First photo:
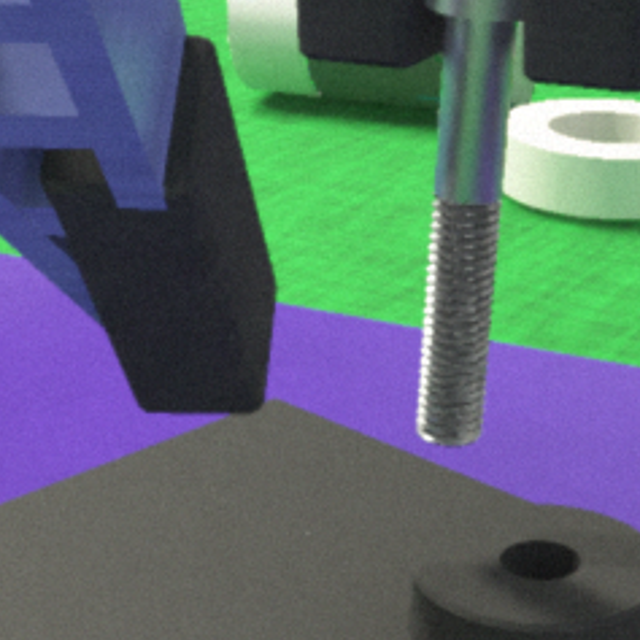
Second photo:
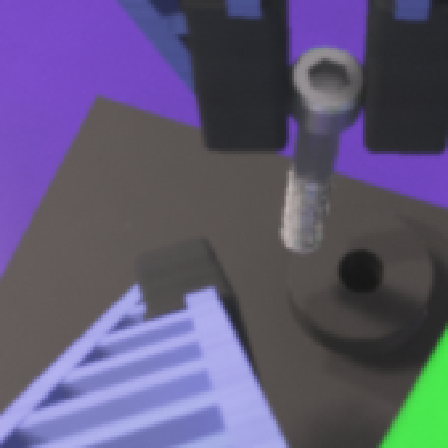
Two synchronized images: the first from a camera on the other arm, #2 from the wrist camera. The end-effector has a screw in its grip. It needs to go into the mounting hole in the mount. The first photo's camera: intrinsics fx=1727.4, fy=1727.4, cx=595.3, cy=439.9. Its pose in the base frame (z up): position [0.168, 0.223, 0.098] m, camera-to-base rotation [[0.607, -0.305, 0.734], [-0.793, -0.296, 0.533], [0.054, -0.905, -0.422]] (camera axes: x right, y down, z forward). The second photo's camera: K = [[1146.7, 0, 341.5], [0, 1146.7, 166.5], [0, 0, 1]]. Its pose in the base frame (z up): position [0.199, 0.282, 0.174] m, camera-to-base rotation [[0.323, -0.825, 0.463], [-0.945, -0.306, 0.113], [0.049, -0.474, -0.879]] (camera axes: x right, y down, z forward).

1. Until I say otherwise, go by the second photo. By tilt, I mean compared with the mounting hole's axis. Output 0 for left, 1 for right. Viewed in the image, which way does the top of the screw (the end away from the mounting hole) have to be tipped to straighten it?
0

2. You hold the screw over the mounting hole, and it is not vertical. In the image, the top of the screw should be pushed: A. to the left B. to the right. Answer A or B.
A

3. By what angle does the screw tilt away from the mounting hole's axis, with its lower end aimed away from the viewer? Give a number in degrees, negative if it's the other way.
-1

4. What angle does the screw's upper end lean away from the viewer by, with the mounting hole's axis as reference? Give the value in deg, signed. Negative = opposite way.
1

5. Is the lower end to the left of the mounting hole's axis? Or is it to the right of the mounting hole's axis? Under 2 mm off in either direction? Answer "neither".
left

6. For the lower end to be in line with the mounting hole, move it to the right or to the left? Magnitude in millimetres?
right, 8.0 mm
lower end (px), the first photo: (449, 433)
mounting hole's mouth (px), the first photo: (540, 559)
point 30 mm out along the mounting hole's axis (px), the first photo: (558, 173)
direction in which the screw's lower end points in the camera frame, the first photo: [-0.11, 0.90, 0.43]
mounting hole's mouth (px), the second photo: (361, 270)
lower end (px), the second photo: (301, 236)
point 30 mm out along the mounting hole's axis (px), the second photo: (379, 161)
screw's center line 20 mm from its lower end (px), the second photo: (314, 158)
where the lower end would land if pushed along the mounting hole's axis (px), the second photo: (300, 263)
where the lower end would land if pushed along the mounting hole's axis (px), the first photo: (447, 534)

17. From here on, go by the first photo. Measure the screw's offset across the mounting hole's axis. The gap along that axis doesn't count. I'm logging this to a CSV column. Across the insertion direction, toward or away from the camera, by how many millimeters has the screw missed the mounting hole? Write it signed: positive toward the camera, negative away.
-3.7
